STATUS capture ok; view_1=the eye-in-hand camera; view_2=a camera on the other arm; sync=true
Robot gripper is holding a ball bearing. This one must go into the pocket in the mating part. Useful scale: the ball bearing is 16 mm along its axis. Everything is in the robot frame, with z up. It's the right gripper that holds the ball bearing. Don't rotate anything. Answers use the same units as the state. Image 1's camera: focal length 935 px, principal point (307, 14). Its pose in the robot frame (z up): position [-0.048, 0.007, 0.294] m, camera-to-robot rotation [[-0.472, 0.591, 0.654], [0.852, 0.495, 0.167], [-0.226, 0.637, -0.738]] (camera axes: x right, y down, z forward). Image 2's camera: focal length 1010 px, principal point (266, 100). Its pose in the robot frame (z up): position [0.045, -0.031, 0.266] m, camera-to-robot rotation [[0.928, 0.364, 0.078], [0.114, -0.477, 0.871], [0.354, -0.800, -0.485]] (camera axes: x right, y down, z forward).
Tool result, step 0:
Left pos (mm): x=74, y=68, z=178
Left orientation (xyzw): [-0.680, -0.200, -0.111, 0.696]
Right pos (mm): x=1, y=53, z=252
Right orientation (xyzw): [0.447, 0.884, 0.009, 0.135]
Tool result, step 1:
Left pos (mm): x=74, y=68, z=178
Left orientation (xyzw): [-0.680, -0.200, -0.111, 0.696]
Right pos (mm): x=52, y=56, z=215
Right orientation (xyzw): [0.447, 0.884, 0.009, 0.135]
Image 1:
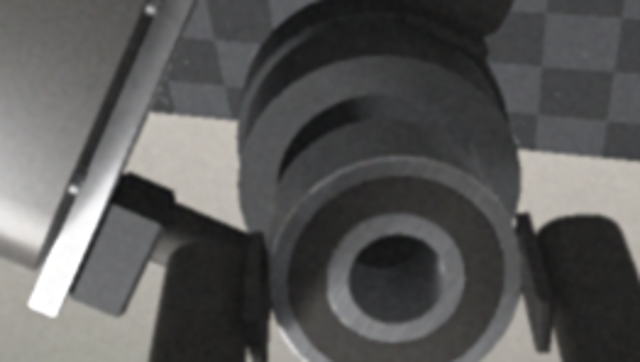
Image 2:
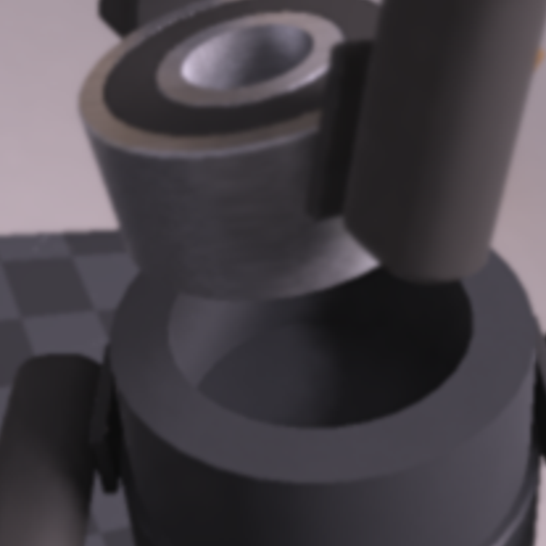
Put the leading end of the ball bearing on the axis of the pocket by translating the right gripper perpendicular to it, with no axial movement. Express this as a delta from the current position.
x=2, y=3, z=1

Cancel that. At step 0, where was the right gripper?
x=1, y=53, z=252
